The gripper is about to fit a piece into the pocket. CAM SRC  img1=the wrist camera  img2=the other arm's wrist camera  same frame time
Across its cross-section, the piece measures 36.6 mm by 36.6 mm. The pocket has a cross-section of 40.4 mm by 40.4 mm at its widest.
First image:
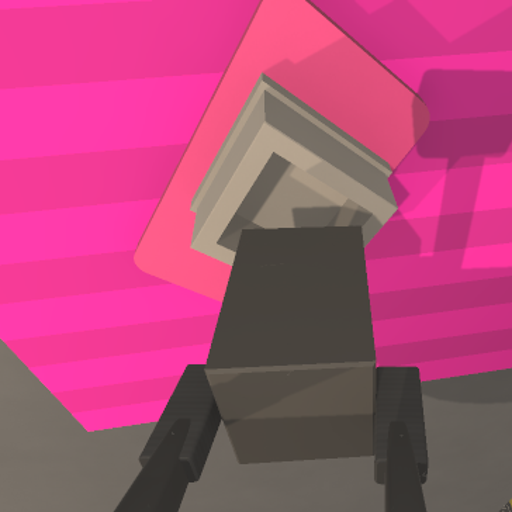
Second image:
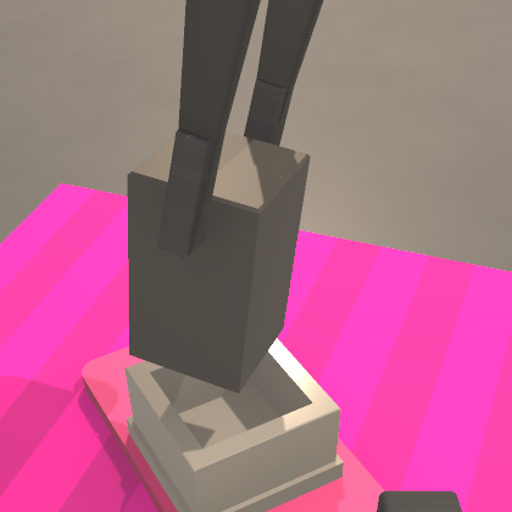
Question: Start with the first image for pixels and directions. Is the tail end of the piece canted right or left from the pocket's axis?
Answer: left
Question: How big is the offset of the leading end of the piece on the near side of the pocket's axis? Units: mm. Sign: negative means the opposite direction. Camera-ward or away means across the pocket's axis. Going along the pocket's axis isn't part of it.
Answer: -5
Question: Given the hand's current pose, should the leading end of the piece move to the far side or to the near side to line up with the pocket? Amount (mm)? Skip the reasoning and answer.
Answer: 5 mm to the near side
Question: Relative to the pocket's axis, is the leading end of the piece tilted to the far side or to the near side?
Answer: far side
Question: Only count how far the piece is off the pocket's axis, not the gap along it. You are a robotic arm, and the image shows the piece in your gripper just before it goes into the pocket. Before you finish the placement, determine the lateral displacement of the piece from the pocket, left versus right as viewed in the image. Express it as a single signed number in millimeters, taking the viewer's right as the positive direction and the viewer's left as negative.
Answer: +3 mm
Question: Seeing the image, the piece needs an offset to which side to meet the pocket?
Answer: The left
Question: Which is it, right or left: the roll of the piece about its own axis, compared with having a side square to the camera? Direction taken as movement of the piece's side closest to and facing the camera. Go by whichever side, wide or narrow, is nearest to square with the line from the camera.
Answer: left
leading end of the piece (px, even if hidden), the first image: (308, 274)
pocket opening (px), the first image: (295, 228)
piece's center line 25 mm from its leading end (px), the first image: (305, 323)
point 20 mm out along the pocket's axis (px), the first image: (298, 262)
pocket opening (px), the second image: (229, 387)
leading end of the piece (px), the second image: (208, 342)
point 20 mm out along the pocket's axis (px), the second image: (227, 342)
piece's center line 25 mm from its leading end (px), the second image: (213, 276)
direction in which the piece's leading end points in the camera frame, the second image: [-0.08, 0.71, 0.70]
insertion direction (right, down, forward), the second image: [0.03, 0.67, 0.74]
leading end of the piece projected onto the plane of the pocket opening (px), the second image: (211, 388)
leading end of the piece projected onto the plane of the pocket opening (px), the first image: (304, 240)
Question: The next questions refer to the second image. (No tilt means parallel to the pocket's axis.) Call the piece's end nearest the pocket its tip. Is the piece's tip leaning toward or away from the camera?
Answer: It's leaning toward the camera.
